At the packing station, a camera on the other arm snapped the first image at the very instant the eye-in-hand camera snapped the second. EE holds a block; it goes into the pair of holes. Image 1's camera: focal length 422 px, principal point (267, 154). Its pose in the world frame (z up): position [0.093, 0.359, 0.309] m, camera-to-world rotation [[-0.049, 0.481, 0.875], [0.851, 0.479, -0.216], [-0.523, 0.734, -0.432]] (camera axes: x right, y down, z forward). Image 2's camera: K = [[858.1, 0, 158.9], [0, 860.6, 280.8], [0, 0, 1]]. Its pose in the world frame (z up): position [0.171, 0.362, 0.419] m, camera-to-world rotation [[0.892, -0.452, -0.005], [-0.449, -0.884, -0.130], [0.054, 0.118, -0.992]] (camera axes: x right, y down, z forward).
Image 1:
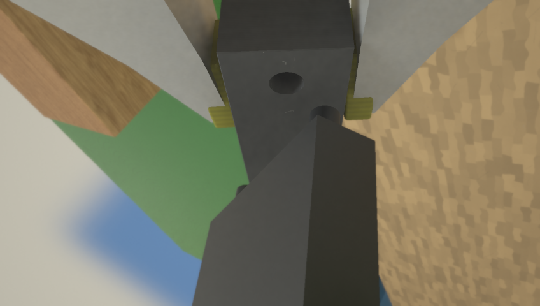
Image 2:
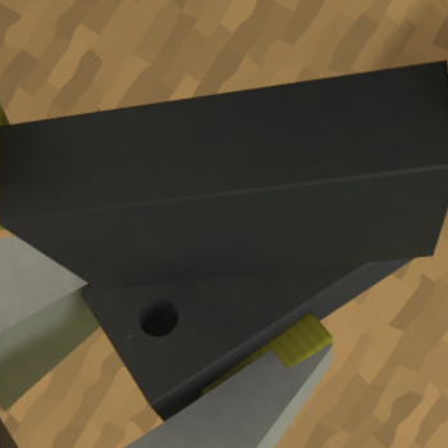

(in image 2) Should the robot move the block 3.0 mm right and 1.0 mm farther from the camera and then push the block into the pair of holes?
Not yet. That move goes the wrong way. Tilt the block's back end 4° right and 8° farther from the camera, pivoting on its leading end. Turn it 30° counterclockwise, as seen from its back end. Move the block 3.0 mm left and 1.0 mm farther from the camera. Then slide it straight in.
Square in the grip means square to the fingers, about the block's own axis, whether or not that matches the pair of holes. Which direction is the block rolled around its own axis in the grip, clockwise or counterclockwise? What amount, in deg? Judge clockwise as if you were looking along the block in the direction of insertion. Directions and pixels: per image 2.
Counterclockwise, 2°
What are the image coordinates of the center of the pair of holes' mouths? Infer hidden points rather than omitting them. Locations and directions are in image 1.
(288, 133)
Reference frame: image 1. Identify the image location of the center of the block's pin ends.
(281, 157)
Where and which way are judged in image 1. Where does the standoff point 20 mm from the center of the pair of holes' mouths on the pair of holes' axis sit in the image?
(289, 204)
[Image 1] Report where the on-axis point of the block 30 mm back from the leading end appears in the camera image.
(266, 267)
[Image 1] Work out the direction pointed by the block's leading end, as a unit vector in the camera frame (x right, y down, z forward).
[0.12, -0.81, 0.57]
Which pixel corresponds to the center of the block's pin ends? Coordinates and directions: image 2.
(262, 249)
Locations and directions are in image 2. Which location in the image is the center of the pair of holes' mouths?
(248, 259)
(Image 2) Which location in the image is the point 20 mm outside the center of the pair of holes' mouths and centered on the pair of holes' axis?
(237, 215)
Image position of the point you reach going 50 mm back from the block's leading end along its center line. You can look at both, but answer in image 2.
(218, 158)
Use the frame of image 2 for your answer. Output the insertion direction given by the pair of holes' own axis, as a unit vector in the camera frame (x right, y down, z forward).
[0.18, 0.35, 0.92]
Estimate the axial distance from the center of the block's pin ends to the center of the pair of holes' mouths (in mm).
5.7 mm
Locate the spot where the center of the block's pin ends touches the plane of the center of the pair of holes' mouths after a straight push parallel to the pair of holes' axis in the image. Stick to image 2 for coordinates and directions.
(264, 260)
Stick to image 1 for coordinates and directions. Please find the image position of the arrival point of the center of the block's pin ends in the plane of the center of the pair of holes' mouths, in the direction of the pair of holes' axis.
(281, 138)
